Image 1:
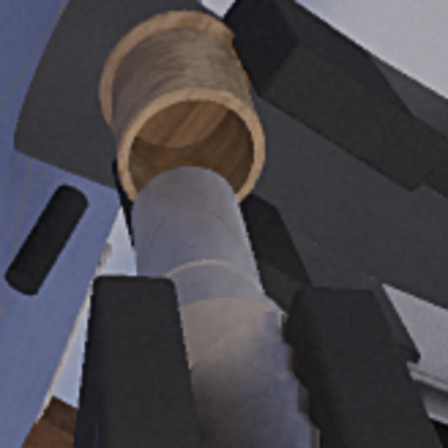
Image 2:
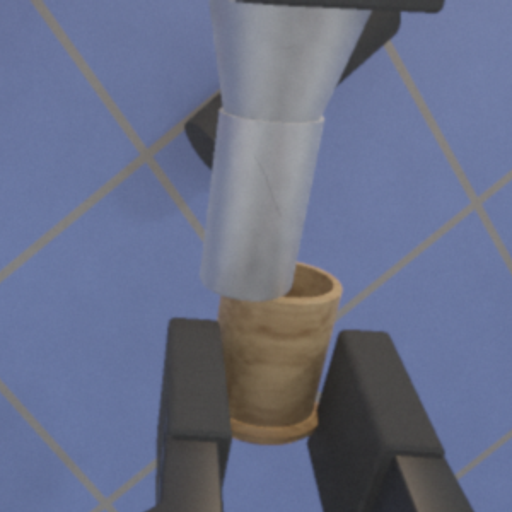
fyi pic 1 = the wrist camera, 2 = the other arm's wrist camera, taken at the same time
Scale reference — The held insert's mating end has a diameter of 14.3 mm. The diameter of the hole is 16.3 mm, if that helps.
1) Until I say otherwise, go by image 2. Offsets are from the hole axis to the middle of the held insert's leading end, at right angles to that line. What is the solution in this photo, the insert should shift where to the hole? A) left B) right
B
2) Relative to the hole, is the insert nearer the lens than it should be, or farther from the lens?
Nearer
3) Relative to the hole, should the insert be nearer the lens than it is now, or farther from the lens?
Farther
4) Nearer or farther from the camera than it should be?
nearer
